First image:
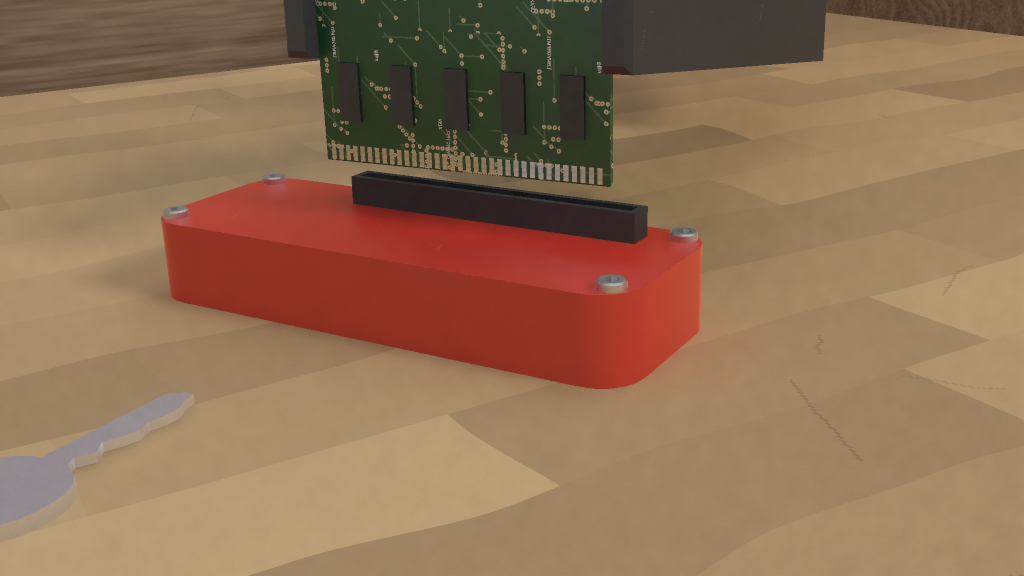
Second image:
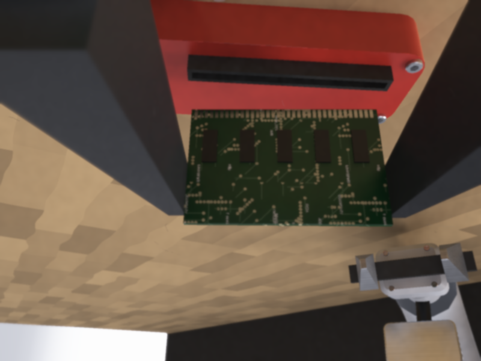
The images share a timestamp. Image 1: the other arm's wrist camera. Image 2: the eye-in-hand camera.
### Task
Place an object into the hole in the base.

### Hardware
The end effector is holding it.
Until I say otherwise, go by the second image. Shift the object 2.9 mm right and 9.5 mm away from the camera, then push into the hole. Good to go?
No. That move goes the wrong way. Twist the object 4.7 deg clockwise, as seen from its tail end. Move the object 2.9 mm right and 9.5 mm toward the camera. Then push it straight in.
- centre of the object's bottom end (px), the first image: (463, 171)
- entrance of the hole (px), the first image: (491, 190)
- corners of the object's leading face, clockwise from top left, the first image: (333, 160), (336, 158), (606, 184), (603, 186)
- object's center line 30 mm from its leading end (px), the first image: (457, 38)
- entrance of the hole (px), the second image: (290, 80)
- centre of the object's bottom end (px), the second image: (283, 110)
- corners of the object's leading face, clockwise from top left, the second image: (195, 108), (372, 109), (371, 111), (195, 111)
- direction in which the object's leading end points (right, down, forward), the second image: [0.01, -0.91, 0.41]
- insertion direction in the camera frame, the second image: [0.02, -0.91, 0.42]
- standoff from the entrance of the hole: 6.6 mm
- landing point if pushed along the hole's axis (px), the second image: (283, 96)
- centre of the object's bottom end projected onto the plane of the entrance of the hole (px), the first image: (464, 200)

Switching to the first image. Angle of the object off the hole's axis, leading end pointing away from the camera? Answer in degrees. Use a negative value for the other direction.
0.7

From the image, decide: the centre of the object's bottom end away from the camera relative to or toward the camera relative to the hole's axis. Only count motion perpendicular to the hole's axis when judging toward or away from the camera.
toward

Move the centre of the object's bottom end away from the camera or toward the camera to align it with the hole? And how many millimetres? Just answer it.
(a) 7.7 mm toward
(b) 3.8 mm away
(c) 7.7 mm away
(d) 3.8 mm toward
c
